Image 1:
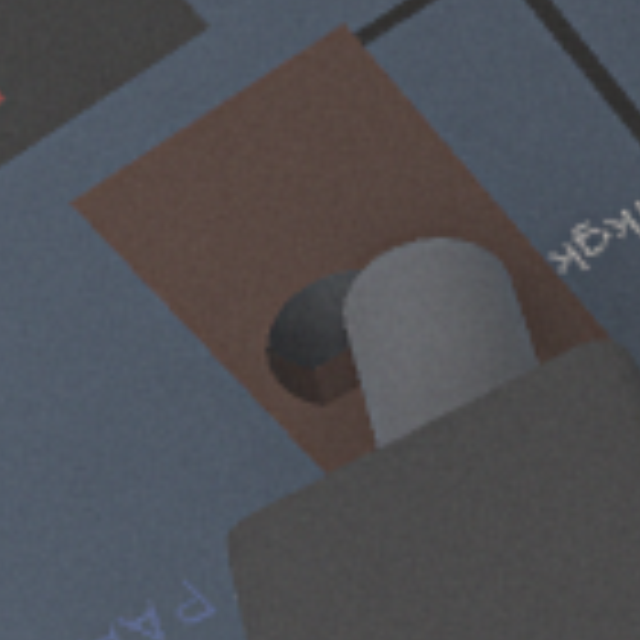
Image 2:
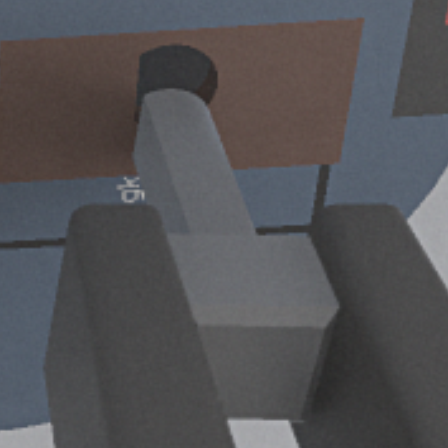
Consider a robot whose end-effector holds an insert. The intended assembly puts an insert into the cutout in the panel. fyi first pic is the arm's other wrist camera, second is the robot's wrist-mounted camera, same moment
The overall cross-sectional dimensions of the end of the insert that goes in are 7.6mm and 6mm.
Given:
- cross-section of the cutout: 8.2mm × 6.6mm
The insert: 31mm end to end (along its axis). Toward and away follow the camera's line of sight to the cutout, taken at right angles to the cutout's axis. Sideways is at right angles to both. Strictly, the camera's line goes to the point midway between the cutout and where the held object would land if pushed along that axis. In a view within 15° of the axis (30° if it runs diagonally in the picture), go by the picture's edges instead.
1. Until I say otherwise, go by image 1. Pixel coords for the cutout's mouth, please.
[355, 339]
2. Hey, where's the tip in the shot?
[426, 300]
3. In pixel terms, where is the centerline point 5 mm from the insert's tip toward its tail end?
[447, 369]
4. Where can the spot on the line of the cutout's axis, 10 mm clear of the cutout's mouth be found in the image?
[396, 477]
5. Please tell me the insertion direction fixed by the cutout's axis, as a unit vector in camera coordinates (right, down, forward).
[0.02, -0.62, 0.78]
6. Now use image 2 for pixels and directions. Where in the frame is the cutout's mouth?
[167, 86]
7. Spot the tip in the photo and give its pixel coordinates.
[163, 125]
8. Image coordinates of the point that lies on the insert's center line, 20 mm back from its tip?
[215, 275]
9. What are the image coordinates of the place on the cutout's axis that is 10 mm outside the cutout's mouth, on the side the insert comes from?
[193, 158]
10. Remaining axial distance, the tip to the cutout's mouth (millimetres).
0.2 mm
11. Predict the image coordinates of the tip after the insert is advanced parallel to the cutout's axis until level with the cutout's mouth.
[163, 123]
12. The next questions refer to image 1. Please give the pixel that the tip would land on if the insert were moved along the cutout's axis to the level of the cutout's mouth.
[425, 297]
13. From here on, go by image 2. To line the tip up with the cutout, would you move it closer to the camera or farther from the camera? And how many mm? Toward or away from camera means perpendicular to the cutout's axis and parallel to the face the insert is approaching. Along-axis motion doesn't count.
3.5 mm closer
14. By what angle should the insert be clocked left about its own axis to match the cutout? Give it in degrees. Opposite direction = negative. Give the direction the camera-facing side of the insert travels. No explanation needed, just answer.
5
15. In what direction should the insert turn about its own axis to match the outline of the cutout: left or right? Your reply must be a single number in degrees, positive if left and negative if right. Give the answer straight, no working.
5
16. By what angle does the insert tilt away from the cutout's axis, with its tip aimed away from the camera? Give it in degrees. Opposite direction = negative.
1
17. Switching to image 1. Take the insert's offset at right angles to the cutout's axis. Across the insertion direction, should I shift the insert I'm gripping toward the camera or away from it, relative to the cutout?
I should shift it away from the camera.
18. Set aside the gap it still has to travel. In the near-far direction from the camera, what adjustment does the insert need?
Move it farther from the camera.
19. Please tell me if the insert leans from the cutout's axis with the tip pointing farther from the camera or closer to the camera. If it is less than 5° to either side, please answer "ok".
ok
